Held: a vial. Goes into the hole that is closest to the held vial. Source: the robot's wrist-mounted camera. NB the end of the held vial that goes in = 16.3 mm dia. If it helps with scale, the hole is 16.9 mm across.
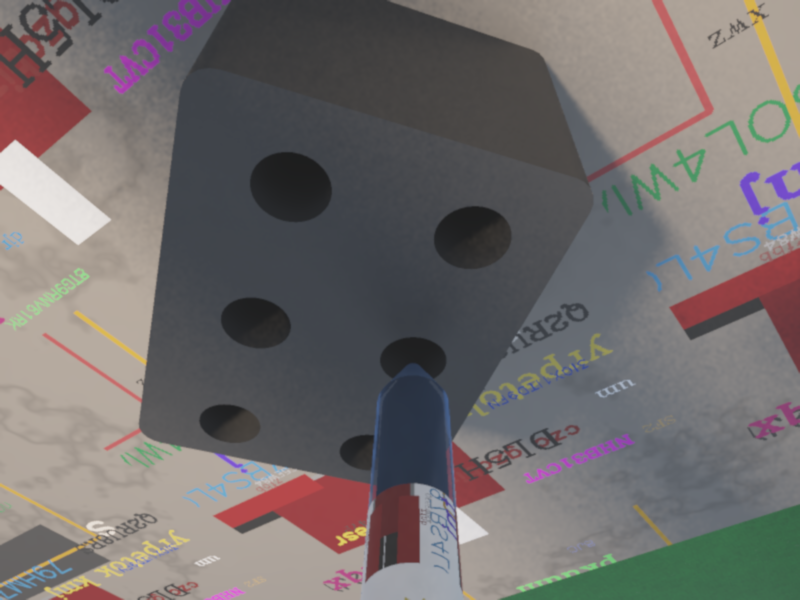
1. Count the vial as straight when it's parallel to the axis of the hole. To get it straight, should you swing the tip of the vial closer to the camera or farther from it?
closer

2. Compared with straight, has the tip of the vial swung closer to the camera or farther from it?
farther

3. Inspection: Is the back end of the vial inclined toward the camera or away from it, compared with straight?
The back end is inclined 14° toward the camera.

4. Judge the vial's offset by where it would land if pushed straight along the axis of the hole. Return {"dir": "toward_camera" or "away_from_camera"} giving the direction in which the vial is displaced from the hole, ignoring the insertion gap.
{"dir": "toward_camera"}

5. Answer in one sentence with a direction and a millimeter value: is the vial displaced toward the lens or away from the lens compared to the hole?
It is displaced 2.2 mm toward the lens.
